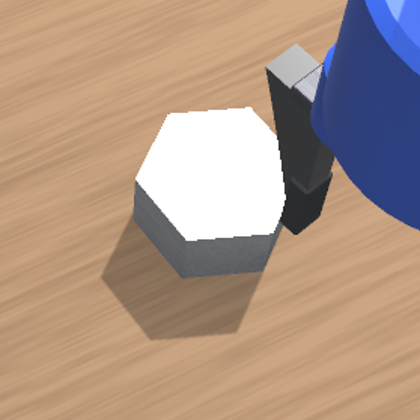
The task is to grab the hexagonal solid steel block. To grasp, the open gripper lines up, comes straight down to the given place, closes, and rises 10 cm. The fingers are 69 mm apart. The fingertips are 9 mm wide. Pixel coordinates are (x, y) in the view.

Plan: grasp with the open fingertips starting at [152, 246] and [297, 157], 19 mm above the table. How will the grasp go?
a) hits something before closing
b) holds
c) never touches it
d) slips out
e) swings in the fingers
b
